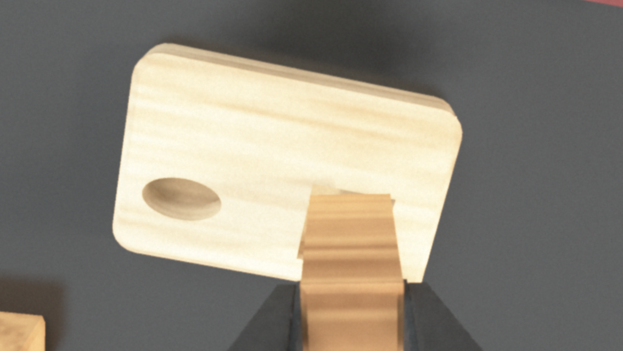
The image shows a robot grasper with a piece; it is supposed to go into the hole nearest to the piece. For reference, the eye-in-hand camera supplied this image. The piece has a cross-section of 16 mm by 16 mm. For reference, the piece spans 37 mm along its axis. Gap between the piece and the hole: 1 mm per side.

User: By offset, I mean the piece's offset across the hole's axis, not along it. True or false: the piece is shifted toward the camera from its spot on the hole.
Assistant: True
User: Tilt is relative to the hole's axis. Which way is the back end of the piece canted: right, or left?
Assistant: It's canted left.
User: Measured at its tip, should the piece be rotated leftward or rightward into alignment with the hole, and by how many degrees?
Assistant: Leftward, 2°
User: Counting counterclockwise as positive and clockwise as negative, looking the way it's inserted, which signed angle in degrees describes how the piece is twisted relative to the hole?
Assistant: 13°
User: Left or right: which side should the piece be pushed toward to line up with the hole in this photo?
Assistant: left
